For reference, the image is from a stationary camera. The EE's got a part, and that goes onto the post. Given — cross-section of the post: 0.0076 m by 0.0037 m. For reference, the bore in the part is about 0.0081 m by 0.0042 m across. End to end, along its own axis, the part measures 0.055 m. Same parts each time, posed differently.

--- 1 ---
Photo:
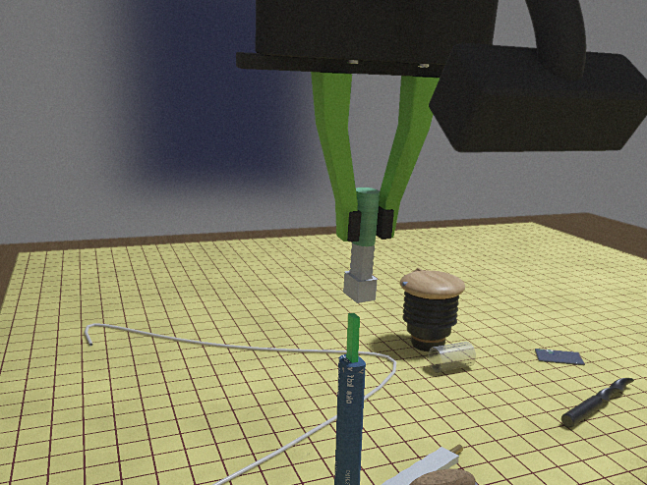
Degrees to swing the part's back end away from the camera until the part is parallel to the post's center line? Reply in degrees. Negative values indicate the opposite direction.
+4

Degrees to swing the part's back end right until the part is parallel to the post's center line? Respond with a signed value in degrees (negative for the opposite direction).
-2
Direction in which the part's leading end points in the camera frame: [-0.07, 0.93, 0.35]

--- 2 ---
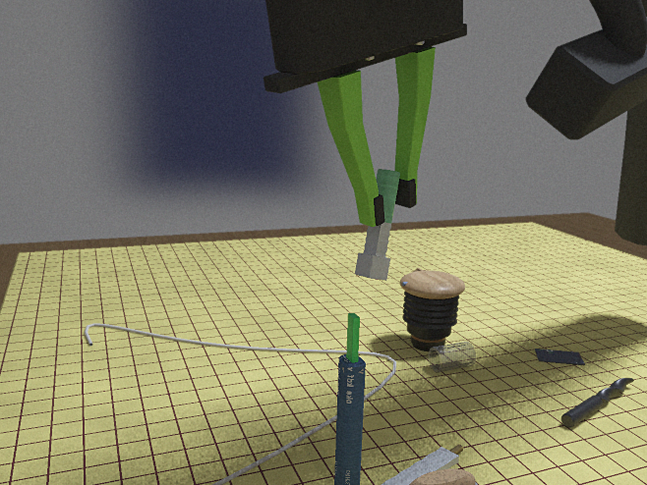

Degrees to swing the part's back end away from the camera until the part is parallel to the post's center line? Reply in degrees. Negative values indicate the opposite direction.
-14

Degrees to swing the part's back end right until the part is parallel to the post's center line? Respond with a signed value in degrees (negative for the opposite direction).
-7
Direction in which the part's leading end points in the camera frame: [-0.17, 0.98, 0.05]

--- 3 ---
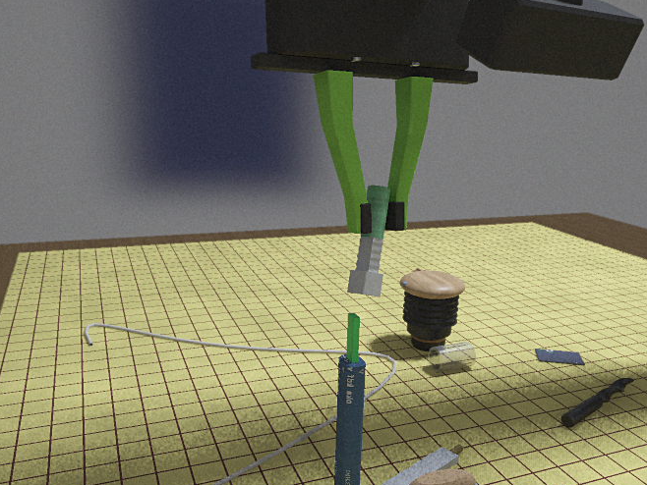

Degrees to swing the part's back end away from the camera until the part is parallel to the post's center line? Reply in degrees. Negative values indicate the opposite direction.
-19

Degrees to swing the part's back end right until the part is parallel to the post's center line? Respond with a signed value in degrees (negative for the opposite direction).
-6
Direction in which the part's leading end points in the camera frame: [-0.15, 0.99, -0.04]

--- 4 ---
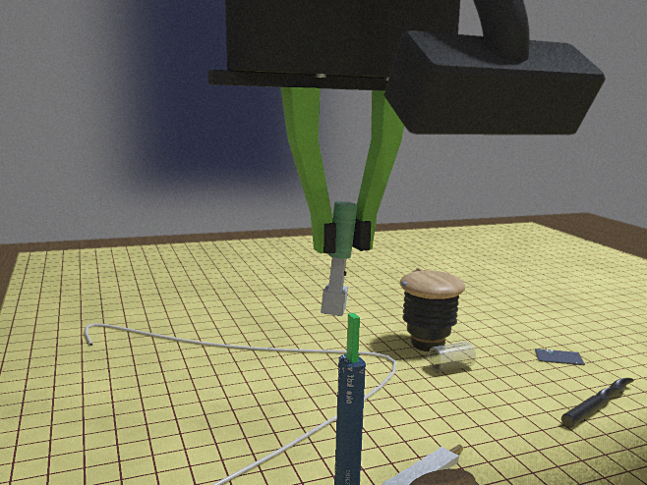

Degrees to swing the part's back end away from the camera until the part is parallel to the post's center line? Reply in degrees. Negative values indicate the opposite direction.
-2

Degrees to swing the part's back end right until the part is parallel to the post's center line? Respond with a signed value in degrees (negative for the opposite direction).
-5
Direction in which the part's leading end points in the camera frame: [-0.12, 0.96, 0.24]
